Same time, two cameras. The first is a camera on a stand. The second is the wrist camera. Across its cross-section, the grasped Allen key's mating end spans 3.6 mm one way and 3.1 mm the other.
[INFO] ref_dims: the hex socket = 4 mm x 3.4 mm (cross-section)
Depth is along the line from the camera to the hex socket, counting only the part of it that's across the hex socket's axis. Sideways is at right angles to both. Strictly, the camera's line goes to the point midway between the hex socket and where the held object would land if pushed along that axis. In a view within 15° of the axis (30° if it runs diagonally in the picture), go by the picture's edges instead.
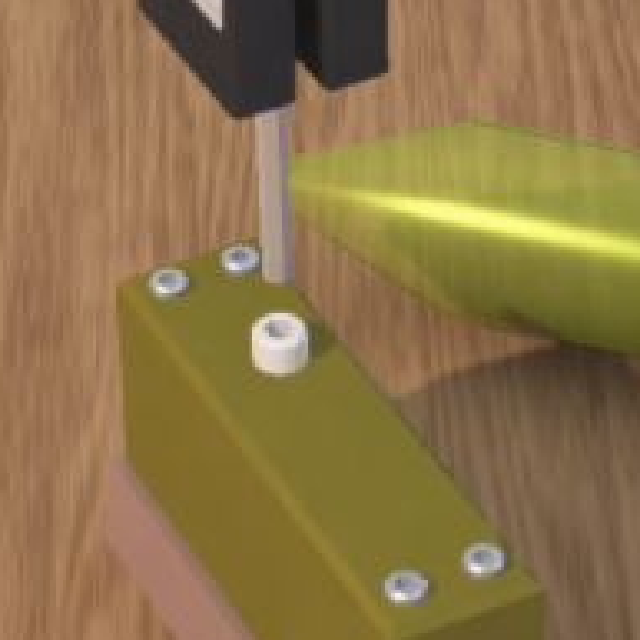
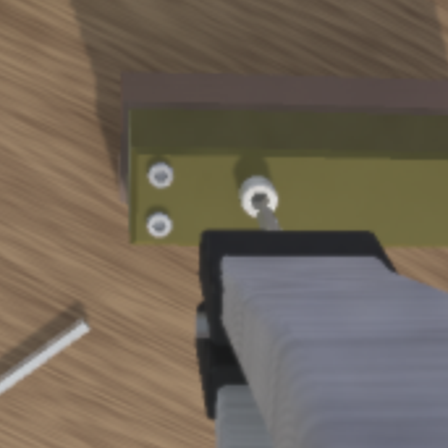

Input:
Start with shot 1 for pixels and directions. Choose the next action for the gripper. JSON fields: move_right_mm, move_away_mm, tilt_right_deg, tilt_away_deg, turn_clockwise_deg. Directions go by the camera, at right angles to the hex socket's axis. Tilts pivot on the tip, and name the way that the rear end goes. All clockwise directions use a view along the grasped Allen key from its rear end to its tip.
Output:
{"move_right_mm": 0.0, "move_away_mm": 0.0, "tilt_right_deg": 0, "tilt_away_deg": 1, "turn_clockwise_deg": 0}
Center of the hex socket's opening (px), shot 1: x=279, y=328
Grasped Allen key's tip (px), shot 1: x=277, y=276
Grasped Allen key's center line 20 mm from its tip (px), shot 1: x=272, y=142
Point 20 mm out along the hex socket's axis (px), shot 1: x=274, y=195
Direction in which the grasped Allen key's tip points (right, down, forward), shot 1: [0.09, 0.81, 0.58]
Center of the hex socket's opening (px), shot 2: x=259, y=201
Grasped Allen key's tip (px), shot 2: x=265, y=215
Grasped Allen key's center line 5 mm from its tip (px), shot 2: x=269, y=225
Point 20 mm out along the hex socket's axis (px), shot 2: x=274, y=239
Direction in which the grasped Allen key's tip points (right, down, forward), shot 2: [0.00, -0.34, 0.94]
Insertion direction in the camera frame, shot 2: [0.01, -0.34, 0.94]
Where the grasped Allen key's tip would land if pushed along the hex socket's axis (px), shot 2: x=259, y=201
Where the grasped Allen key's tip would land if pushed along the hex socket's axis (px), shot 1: x=279, y=328
